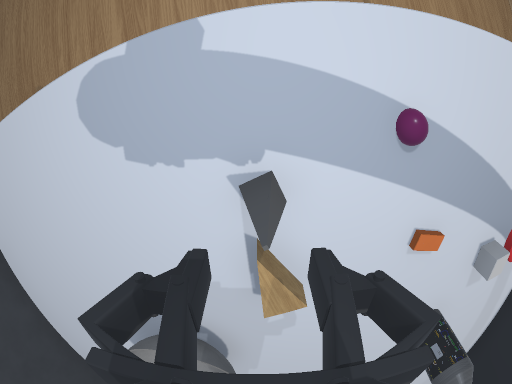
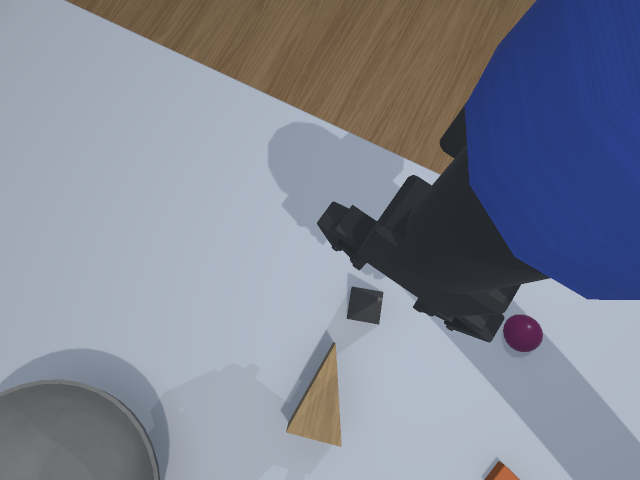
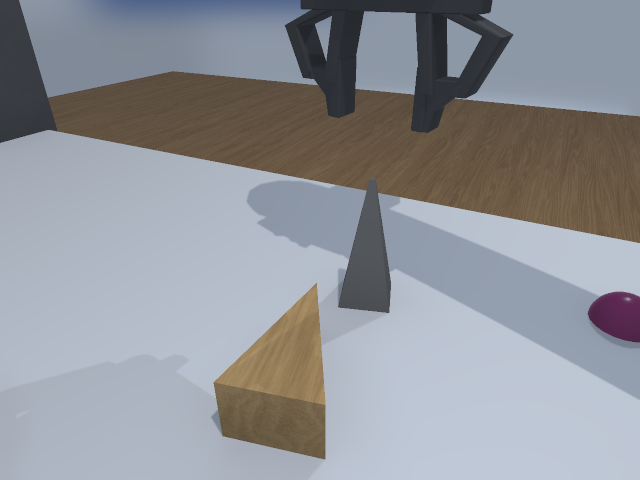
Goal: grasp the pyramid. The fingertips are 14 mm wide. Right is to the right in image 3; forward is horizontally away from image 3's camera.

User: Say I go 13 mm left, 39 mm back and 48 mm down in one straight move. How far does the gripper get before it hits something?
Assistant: All the way
